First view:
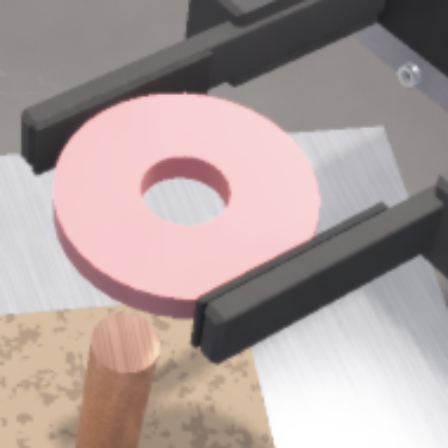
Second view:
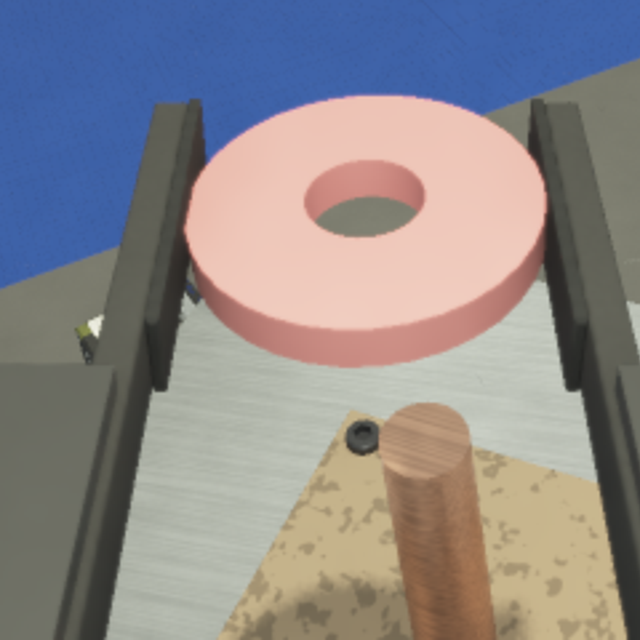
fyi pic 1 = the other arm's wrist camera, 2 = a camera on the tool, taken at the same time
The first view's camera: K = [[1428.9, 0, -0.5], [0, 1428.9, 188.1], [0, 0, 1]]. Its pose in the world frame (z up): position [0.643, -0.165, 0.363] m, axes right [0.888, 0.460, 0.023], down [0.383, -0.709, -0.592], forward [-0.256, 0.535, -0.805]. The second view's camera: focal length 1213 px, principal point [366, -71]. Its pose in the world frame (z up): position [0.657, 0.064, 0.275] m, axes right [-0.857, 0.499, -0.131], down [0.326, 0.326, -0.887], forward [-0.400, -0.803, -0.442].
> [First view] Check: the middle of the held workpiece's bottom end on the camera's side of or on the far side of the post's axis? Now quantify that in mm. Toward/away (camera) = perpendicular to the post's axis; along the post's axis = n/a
far side, 1.7 mm

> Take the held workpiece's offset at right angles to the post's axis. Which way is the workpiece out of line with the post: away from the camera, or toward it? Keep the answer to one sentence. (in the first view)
It is out of line away from the camera.

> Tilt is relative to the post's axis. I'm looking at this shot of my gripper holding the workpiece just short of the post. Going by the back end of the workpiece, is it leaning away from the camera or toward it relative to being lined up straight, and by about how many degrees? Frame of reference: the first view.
Away from the camera, 2.4°

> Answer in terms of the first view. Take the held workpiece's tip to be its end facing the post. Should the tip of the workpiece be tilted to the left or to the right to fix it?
The tip should be tilted to the left.

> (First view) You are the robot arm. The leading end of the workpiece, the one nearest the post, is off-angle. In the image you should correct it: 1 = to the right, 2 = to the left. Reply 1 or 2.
2
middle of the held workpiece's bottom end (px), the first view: [182, 212]
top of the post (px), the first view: [125, 342]
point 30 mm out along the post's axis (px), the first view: [143, 247]
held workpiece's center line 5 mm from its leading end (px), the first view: [185, 191]
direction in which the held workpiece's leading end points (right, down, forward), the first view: [0.02, 0.63, 0.77]
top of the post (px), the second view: [423, 439]
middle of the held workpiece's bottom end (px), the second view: [367, 234]
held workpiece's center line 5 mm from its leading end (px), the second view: [364, 199]
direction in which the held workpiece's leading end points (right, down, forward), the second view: [0.07, 0.90, 0.44]
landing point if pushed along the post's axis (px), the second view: [407, 470]
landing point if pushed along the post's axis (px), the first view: [154, 340]

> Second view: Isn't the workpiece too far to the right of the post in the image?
No

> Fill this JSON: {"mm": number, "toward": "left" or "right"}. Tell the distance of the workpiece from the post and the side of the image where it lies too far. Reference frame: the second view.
{"mm": 2.8, "toward": "left"}
